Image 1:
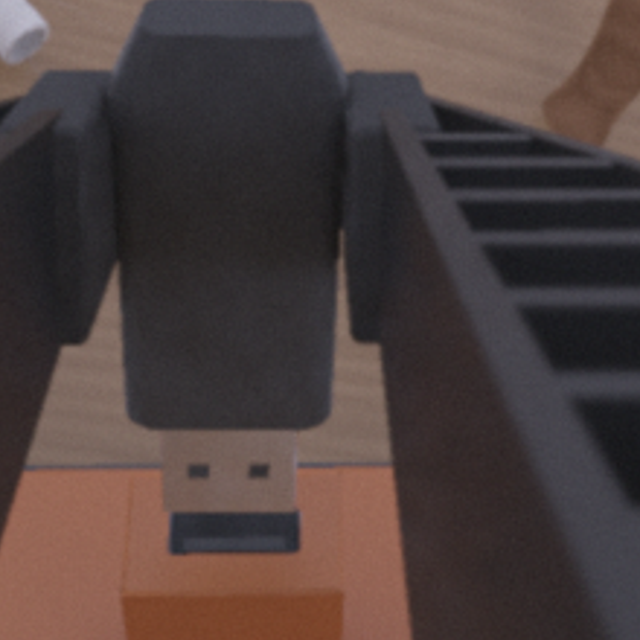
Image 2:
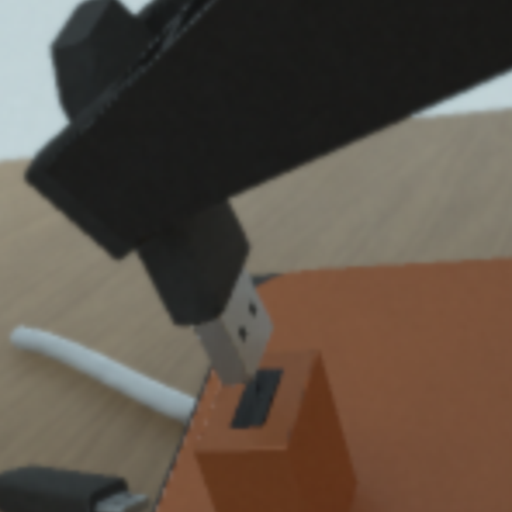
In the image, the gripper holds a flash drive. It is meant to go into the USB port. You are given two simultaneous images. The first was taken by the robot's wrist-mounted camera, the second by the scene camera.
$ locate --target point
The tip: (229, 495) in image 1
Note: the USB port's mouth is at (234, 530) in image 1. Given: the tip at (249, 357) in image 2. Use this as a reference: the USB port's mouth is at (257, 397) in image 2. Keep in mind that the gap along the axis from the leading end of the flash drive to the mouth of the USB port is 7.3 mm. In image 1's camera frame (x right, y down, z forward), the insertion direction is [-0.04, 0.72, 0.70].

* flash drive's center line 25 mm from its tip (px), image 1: (229, 289)
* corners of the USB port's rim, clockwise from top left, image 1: (169, 508), (300, 507), (300, 553), (166, 555)
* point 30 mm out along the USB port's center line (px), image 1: (225, 333)
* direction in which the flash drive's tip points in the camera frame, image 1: [-0.05, 0.81, 0.58]
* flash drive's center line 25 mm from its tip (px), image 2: (173, 204)
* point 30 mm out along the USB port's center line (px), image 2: (199, 217)
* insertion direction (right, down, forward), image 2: [0.25, 0.76, 0.59]
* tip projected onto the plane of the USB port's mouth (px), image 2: (262, 398)
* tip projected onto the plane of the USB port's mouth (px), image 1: (231, 538)
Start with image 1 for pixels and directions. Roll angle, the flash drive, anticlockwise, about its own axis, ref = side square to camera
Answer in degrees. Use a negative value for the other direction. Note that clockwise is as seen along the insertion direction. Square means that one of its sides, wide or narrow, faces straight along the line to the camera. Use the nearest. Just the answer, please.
-2
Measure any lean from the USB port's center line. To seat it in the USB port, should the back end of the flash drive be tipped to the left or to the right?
left
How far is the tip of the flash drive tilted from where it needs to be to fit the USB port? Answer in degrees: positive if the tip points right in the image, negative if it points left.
-2°
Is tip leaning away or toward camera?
toward
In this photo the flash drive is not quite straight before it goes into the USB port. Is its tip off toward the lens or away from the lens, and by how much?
Toward the lens, 9°
